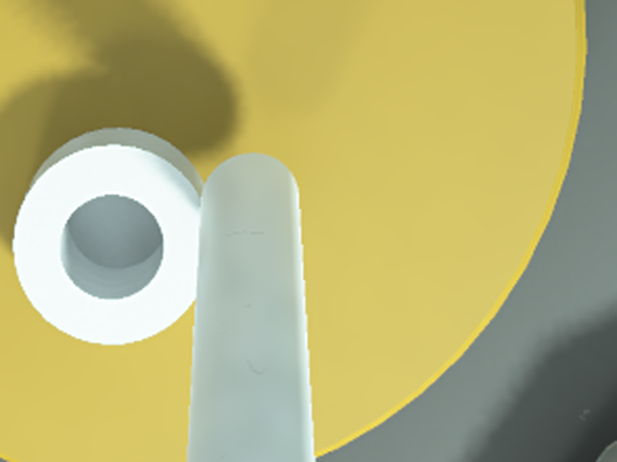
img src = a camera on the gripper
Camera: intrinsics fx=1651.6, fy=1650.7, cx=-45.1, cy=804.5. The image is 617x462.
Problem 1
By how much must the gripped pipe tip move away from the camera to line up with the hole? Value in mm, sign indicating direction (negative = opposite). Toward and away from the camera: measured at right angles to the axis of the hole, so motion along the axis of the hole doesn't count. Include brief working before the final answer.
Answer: Tip at (249, 201), hole at (111, 248)
Gap along the axis ≈ 1.9 mm
Pushed straight in, it lands at (249, 196)
Its miss has a component of 62.8 px towards the camera
Scale that way ≈ 8.64 px/mm
Offset = 62.8 / 8.64 = 7.3 mm
Answer: 7.3
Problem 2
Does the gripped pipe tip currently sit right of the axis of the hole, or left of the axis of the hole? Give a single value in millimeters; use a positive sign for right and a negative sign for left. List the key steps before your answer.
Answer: Tip at (249, 201), hole at (111, 248)
Gap along the axis ≈ 1.9 mm
Pushed straight in, it lands at (249, 196)
Its miss has a component of 130.8 px right
Scale that way ≈ 8.5 px/mm
Offset = 130.8 / 8.5 = 15.4 mm
Answer: 15.4
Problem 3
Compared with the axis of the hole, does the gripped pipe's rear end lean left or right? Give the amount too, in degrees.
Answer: 1 degree right
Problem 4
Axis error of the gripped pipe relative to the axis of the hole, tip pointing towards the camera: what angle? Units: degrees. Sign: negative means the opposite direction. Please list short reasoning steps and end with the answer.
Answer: Tip at (249, 201)
50 mm back along its center line: (250, 412)
If it were straight, that would be at (248, 359)
The difference has a component of 53.9 px away from the camera
At about 10.47 px/mm, that's 53.9 / 10.47 = 5.1 mm
Its rear end leans asin(5.1 / 50) = 6° that way, so its tip points towards the camera
Answer: 6
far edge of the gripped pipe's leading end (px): (242, 248)
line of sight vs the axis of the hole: 18 degrees
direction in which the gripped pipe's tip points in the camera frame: [0.13, -0.66, 0.74]
